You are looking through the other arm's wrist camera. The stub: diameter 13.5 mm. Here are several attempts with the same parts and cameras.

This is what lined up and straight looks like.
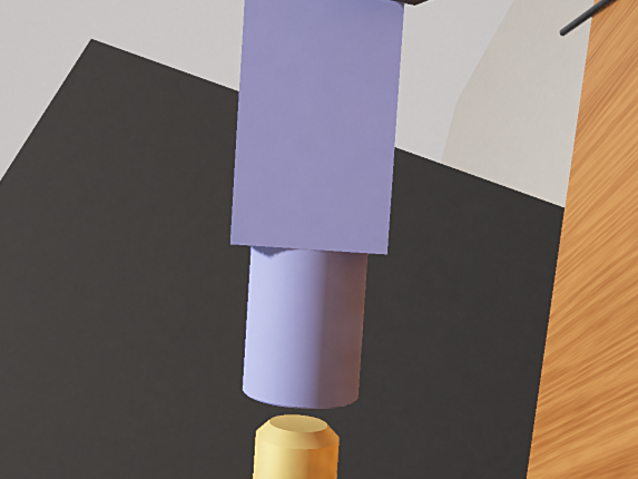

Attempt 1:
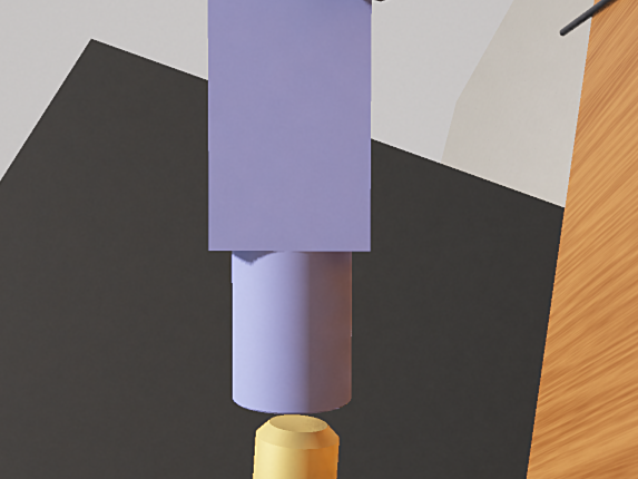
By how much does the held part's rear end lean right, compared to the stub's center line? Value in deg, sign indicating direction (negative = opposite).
-3.5
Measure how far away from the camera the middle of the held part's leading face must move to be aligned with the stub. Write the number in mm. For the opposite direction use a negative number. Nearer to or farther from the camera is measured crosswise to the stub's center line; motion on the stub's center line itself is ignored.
3
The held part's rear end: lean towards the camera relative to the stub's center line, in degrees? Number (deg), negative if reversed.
0.2
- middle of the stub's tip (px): (298, 423)
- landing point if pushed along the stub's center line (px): (290, 427)
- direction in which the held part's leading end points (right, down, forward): [0.00, 1.00, 0.05]

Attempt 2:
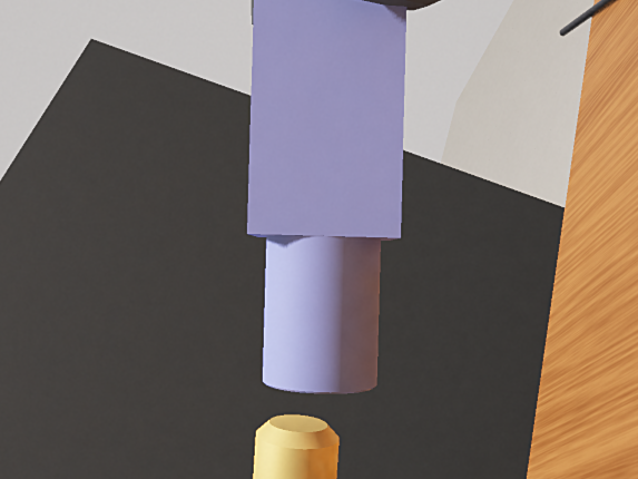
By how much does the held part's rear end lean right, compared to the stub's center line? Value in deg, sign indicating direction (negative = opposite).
-2.1
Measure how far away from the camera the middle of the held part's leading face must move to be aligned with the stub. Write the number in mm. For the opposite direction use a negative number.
-1
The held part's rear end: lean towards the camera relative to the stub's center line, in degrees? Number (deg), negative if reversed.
-3.4
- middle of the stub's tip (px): (298, 423)
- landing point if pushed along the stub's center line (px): (317, 422)
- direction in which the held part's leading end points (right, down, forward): [-0.03, 1.00, -0.01]

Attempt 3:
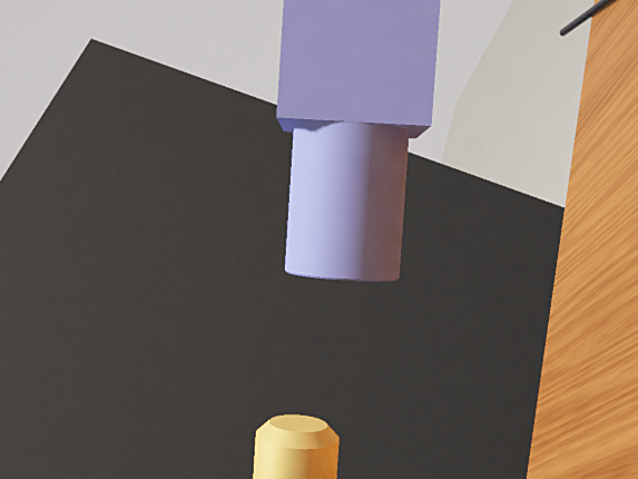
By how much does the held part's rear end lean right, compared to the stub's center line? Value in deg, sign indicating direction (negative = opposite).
0.0
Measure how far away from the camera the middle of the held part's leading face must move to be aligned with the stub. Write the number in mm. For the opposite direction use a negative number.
-3
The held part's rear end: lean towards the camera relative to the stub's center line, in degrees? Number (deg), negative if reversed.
0.0
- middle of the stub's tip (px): (298, 423)
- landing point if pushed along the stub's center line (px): (331, 420)
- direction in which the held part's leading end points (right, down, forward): [-0.06, 1.00, 0.05]
